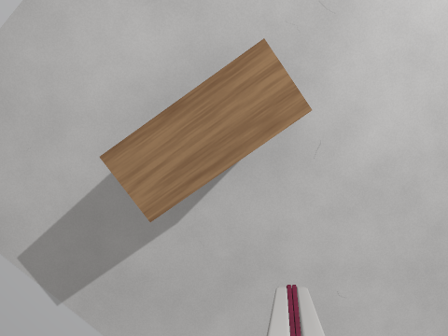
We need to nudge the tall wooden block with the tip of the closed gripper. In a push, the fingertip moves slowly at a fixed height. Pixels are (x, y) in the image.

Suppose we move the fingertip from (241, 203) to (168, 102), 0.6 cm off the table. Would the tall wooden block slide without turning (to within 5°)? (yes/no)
no
